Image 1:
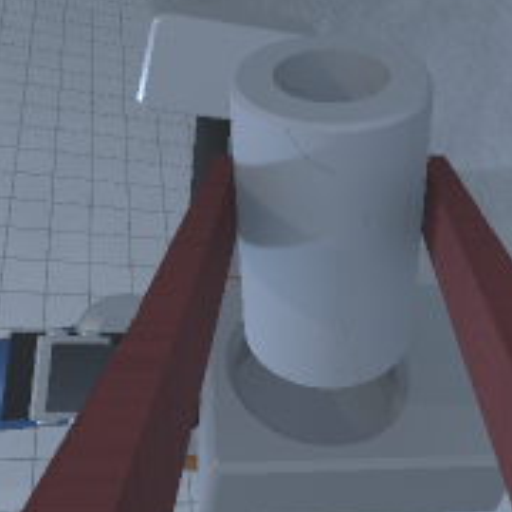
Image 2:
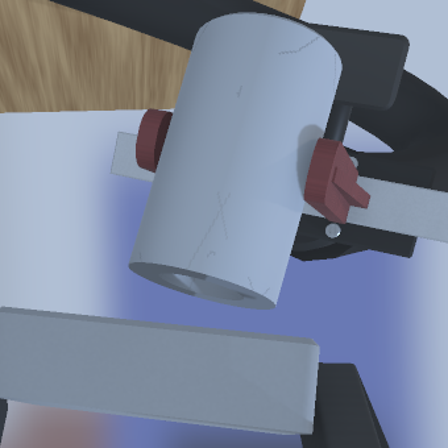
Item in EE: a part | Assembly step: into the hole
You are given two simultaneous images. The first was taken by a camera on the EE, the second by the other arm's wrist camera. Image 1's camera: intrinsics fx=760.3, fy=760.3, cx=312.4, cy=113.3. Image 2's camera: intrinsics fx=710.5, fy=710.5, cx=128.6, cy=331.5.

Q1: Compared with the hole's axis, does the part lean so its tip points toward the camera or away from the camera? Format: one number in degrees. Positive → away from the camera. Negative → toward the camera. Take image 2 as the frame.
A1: +3
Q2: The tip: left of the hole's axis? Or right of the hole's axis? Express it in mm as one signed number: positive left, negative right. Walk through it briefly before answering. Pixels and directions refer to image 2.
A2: Tip at [200, 287], hole at [193, 342]
Gap along the axis ≈ 11.6 mm
Pushed straight in, it lands at [194, 342]
Its miss has a component of 1.5 px right
Scale that way ≈ 4.93 px/mm
Offset = 1.5 / 4.93 = 0.3 mm
Answer: -0.3
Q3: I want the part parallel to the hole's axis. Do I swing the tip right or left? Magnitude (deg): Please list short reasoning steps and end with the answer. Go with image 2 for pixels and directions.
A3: Tip at [200, 287]
50 mm back along its center line: [266, 61]
If it were straight, that would be at [225, 60]
The difference has a component of 40.0 px right
At about 4.73 px/mm, that's 40.0 / 4.73 = 8.5 mm
Its back end leans asin(8.5 / 50) = 10° that way, so its tip points left
Answer: Right, 10 deg
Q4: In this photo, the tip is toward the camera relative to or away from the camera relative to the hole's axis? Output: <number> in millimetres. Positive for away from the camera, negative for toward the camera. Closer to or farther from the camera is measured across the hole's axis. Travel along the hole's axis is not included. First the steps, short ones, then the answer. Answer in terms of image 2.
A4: Image 2: tip at [200, 287], hole at [193, 342]
Image 1: tip at [328, 320], hole at [318, 362]
Let g be the gap along the axis, d the offset away from image 2's camera, and s the offset to the right in image 2
s ≈ 0.3 mm
In image 2 it looks 11.6 mm out along the axis: 0.99 g - 0.13 d = 11.6
In image 1 it looks 7.8 mm out along the axis: 0.67 g - 0.69 d - 0.28 s = 7.8
Solving: g = 11.7 mm, d = -0.1 mm
Answer: -0.1
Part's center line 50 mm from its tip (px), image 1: [331, 84]
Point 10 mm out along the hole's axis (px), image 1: [328, 327]
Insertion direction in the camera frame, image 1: [-0.17, 0.84, 0.51]
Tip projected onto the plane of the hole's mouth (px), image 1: [317, 362]
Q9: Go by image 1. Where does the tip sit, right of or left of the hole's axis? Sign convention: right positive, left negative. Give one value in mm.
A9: -0.4
